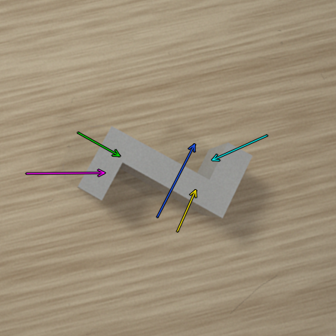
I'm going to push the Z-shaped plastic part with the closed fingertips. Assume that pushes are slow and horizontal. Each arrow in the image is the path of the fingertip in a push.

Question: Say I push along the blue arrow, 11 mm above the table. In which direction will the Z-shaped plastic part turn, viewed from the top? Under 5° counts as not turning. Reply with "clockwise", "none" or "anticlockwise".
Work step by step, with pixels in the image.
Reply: The push goes from (157, 216) to (194, 144).
In the image, it goes mostly up.
The center of mass is at (159, 172).
The push's line passes right of the center of mass.
Pushing up, right of the center of mass, turns it counterclockwise.
Answer: anticlockwise
